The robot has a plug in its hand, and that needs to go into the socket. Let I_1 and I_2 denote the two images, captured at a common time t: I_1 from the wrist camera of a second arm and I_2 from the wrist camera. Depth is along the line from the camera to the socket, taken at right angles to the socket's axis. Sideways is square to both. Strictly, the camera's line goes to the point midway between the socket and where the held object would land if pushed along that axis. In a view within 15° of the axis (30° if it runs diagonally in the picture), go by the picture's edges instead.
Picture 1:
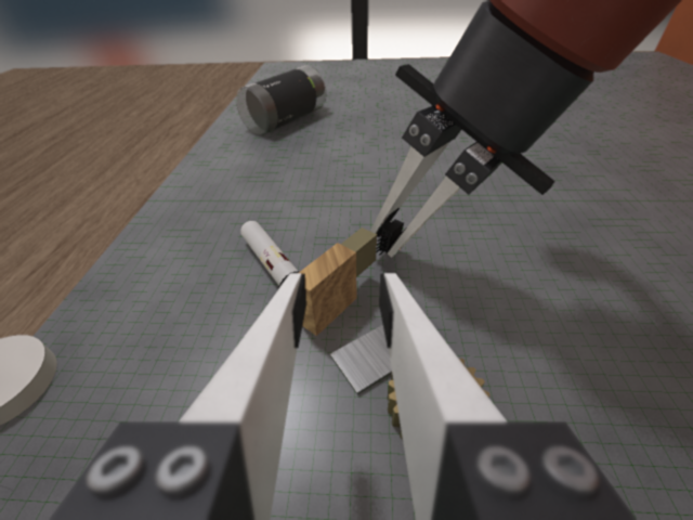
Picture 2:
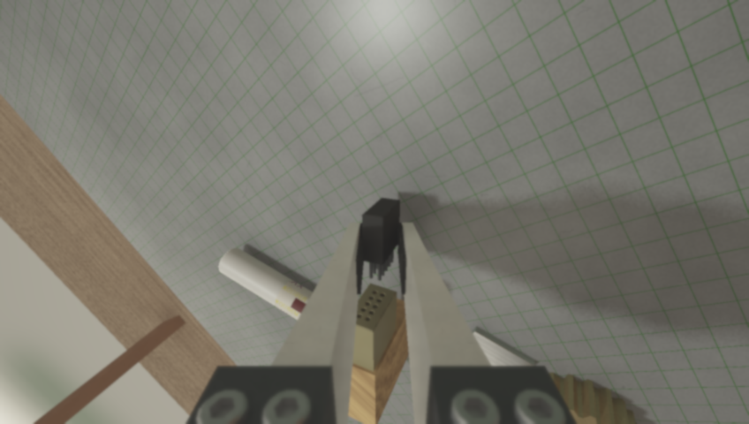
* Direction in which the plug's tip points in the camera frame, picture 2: [0.00, 0.92, 0.40]
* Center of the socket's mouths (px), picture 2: (371, 304)
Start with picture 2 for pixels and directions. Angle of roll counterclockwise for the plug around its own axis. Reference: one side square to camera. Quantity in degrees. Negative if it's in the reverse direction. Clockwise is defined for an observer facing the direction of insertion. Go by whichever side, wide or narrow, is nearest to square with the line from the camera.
-21.4
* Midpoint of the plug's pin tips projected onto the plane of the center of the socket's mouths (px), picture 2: (381, 290)
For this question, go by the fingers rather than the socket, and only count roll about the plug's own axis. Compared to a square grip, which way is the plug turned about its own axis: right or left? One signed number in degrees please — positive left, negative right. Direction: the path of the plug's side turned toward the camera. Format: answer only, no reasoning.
+21.5
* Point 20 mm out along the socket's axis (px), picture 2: (370, 266)
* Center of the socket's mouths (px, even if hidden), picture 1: (369, 243)
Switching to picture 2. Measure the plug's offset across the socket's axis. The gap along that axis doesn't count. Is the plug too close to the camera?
No.
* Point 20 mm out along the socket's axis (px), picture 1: (386, 229)
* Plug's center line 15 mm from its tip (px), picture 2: (382, 236)
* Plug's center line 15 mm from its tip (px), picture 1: (389, 237)
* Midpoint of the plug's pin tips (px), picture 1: (379, 245)
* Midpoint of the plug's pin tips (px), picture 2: (382, 269)
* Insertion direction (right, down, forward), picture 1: [-0.65, 0.54, -0.54]
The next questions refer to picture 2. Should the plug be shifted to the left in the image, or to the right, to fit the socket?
It should be shifted to the left.
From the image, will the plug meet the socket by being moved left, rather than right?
Yes
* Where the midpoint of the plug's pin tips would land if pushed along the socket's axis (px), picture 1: (369, 254)
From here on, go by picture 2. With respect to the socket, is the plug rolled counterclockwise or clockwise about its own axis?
Counterclockwise
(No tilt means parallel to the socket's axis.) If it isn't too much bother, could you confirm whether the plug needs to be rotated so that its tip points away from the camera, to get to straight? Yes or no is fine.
Yes
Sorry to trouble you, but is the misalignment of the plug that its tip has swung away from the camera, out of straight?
No
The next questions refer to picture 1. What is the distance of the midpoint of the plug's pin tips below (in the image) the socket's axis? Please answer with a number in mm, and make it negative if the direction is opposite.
+5.5
